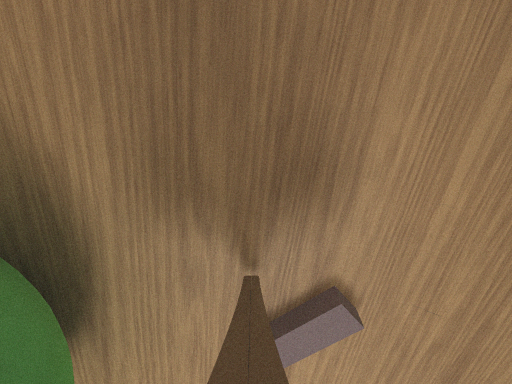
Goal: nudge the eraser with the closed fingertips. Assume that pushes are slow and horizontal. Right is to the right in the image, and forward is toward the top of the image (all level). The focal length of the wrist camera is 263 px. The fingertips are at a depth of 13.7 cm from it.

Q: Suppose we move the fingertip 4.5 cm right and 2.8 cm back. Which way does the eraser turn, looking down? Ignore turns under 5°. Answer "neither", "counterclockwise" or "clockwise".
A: clockwise

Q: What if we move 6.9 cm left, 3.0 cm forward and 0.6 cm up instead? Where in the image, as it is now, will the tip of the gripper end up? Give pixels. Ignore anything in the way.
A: (100, 236)

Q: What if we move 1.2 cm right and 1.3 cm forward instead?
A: (275, 258)
